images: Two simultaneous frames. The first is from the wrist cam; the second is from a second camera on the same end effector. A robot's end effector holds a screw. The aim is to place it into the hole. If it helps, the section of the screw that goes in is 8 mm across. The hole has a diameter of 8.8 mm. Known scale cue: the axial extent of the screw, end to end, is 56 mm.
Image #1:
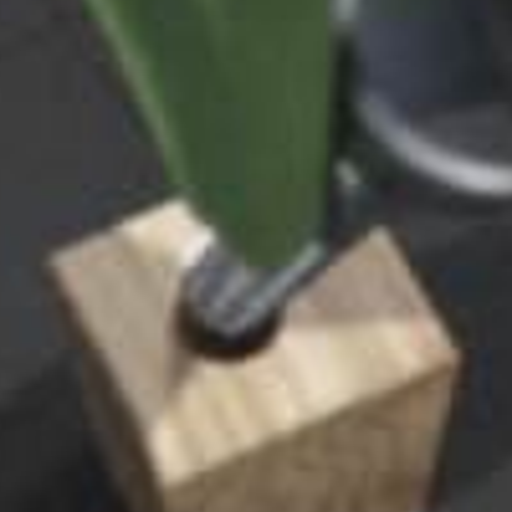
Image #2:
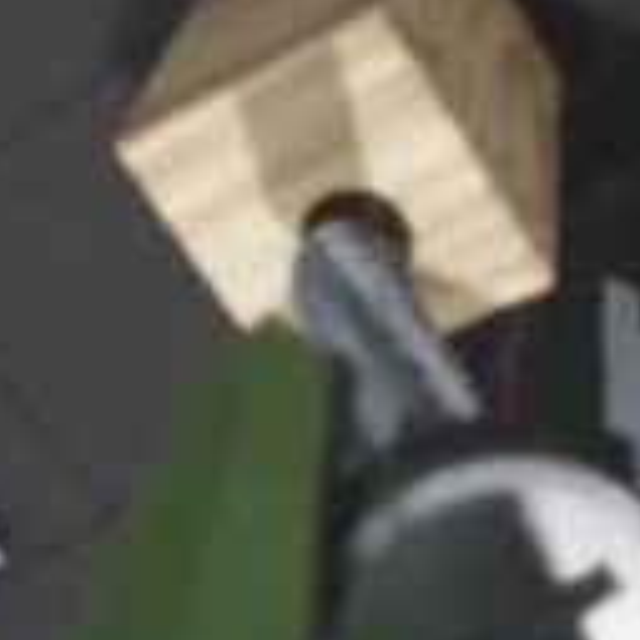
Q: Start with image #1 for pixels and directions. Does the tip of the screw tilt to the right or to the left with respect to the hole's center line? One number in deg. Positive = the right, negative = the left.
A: -13
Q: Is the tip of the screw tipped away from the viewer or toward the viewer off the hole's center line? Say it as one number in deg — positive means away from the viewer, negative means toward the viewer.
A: 16
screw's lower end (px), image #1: (230, 282)
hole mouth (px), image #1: (228, 315)
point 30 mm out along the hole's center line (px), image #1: (219, 109)
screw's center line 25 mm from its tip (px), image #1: (316, 198)
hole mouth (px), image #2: (355, 240)
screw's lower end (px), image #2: (343, 274)
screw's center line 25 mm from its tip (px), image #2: (393, 390)
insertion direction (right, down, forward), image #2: [0.04, -0.37, 0.93]
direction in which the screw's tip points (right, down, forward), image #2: [-0.20, -0.12, 0.97]
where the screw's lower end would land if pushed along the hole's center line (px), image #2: (352, 238)
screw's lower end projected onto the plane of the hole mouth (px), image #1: (231, 313)
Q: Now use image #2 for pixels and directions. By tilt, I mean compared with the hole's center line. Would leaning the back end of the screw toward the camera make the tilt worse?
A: Yes
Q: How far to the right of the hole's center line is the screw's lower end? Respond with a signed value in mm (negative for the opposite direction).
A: -0.3
